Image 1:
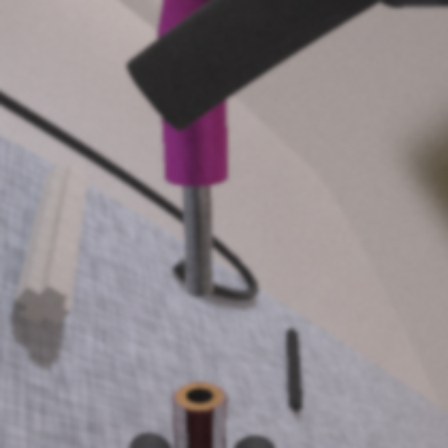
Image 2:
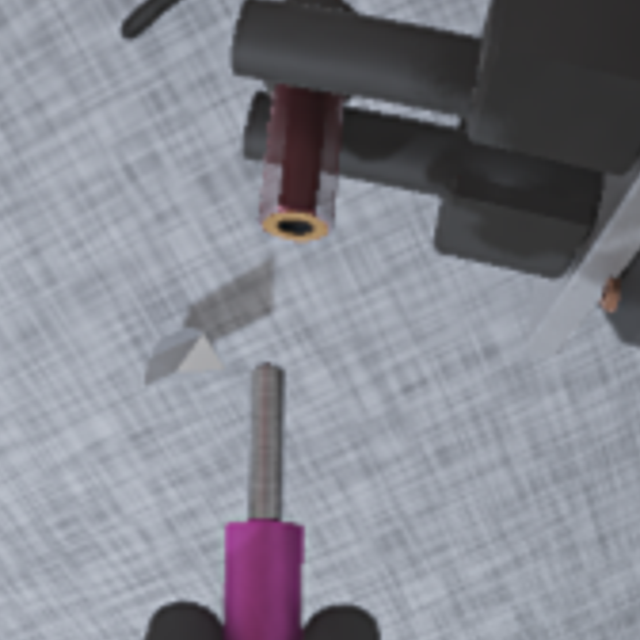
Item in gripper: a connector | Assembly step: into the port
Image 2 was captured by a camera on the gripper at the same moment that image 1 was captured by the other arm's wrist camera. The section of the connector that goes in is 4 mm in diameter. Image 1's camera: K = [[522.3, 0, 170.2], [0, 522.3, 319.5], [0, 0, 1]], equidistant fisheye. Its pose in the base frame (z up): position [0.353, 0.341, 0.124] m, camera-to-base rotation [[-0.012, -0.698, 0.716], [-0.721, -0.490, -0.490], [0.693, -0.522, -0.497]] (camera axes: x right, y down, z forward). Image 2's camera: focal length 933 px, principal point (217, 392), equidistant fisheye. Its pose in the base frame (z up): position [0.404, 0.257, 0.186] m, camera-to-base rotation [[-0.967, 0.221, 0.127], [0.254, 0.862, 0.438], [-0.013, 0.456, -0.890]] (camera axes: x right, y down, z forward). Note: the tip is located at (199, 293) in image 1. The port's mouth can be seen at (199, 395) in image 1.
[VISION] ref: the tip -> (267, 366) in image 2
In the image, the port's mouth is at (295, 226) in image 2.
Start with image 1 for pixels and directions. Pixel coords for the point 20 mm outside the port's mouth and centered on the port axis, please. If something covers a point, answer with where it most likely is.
(198, 282)
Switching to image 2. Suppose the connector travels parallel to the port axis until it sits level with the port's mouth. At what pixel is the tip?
(283, 225)
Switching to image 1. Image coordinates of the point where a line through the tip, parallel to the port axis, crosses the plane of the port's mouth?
(200, 391)
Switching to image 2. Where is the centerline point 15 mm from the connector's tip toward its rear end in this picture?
(265, 498)
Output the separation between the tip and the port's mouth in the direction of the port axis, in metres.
0.018 m
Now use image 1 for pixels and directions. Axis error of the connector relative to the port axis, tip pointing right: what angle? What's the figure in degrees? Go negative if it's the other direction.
0
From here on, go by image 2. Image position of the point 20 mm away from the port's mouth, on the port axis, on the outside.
(277, 388)
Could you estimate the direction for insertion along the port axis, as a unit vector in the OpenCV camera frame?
[0.12, -0.96, 0.25]
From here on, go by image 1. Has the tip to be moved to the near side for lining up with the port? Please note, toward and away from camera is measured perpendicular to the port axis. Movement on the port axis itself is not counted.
yes
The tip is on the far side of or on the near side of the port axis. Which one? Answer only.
far side
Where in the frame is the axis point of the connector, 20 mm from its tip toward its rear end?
(195, 163)
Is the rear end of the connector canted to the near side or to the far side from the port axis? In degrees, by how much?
near side, 5°
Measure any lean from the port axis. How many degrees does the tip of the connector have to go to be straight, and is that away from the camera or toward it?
5°, toward the camera
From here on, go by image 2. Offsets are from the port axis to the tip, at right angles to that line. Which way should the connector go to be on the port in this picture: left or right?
right
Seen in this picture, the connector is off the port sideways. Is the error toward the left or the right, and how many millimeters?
Toward the left, 1 mm
